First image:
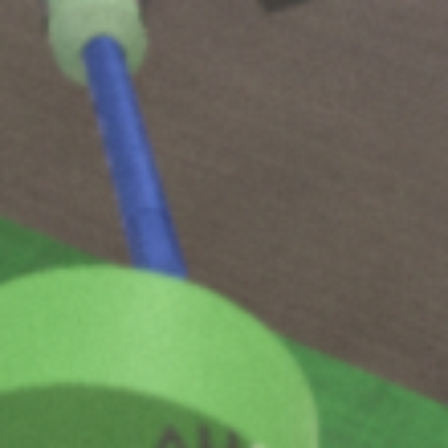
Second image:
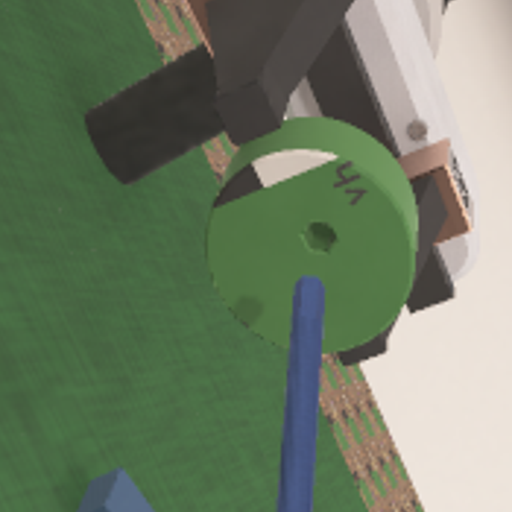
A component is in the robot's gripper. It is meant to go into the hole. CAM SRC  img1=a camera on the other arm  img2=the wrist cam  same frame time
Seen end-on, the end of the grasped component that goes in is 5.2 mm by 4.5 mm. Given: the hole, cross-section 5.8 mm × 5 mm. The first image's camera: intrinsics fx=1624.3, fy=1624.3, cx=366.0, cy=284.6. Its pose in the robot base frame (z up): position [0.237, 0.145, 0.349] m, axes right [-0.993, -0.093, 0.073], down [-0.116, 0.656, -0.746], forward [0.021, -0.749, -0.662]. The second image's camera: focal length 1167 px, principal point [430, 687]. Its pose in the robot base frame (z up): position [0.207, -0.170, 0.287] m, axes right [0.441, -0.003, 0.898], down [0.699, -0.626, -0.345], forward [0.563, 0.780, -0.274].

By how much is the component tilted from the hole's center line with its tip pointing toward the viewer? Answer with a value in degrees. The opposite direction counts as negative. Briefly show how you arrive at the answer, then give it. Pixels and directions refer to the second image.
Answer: Tip at [309, 285]
30 mm back along its center line: [300, 421]
If it were straight, that would be at [290, 380]
The difference has a component of 40.7 px away from the viewer
At about 5.75 px/mm, that's 40.7 / 5.75 = 7.1 mm
Its back end leans asin(7.1 / 30) = 14° that way, so its tip points toward the viewer
Answer: 14
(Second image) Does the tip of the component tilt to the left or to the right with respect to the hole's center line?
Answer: Left
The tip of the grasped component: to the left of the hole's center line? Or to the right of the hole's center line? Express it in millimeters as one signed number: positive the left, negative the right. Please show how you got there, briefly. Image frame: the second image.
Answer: Tip at [309, 285], hole at [319, 237]
Gap along the axis ≈ 17.9 mm
Pushed straight in, it lands at [319, 238]
Its miss has a component of 0.7 px to the right
Scale that way ≈ 5.75 px/mm
Offset = 0.7 / 5.75 = 0.1 mm
Answer: -0.1
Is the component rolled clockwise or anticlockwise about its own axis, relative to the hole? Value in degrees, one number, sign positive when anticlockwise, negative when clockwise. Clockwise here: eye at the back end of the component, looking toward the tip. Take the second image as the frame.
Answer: -1
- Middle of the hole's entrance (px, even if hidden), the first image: [145, 397]
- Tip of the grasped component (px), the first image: [163, 280]
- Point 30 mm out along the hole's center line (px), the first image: [176, 211]
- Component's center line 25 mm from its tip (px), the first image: [131, 163]
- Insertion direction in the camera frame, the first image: [0.00, 0.61, -0.79]
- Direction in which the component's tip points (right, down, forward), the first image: [0.24, 0.53, -0.81]
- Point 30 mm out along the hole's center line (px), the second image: [301, 320]
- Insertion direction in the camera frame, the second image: [0.02, -0.71, 0.71]
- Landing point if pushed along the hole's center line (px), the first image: [143, 397]
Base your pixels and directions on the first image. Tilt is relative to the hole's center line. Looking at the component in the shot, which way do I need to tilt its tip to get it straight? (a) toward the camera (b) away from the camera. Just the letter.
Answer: b
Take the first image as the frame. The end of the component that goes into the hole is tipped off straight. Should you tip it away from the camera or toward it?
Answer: away
